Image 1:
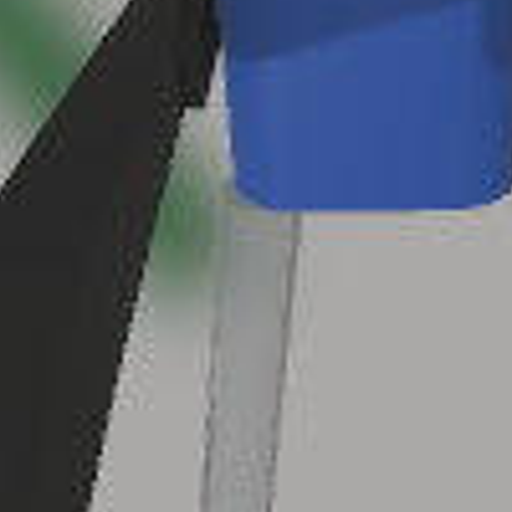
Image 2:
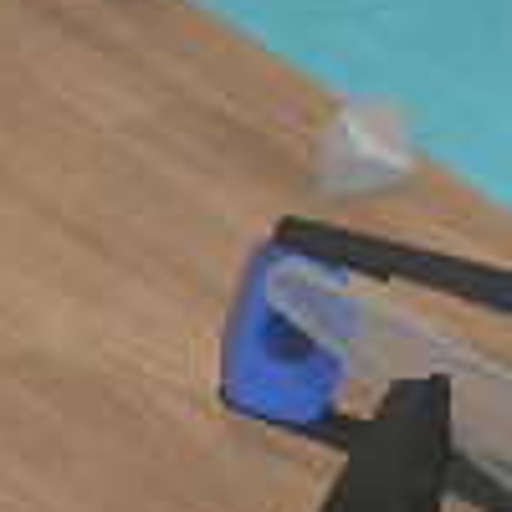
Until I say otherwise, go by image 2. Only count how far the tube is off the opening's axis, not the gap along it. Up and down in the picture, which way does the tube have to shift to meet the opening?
Down
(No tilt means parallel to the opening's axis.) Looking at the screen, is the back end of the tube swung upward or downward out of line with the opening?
upward
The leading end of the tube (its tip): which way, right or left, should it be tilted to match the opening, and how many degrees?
Right, 10°
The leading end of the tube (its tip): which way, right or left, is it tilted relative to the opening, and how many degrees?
Left, 10°
